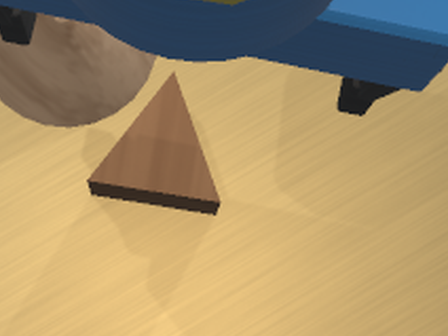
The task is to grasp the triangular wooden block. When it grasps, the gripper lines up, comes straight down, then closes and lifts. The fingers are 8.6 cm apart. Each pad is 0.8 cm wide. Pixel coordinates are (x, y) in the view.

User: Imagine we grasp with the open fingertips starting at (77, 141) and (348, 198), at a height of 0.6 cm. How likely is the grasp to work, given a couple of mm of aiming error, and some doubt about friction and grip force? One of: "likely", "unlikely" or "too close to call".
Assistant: too close to call
